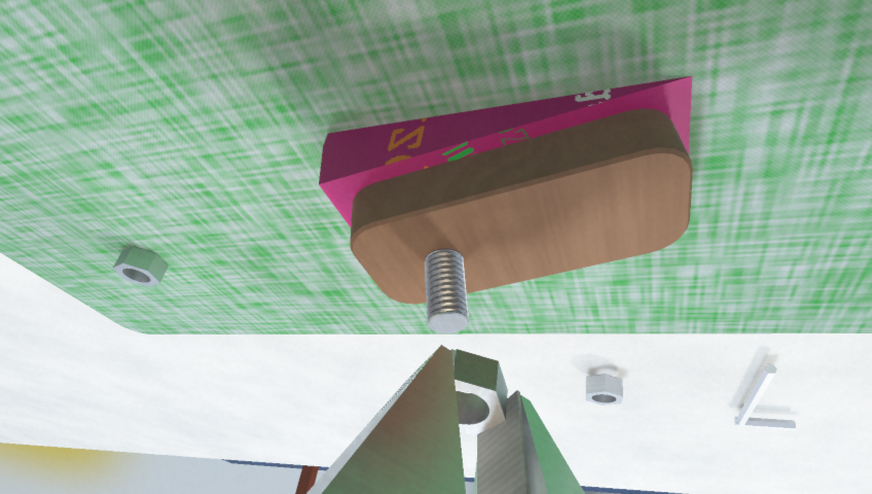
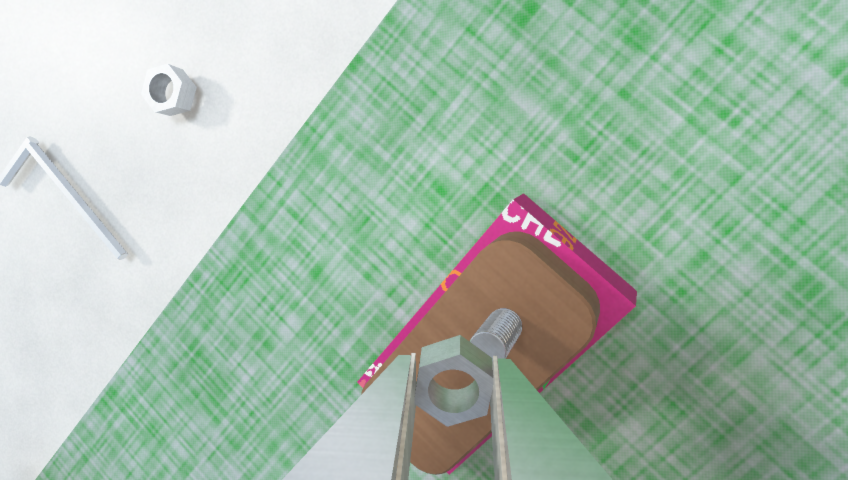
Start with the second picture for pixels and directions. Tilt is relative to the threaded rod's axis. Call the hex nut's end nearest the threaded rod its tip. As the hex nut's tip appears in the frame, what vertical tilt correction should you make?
Tip tilted down

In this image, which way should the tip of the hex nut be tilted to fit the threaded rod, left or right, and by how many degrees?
Right, 19 degrees

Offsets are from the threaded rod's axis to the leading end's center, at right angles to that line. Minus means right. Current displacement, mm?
3.4 mm
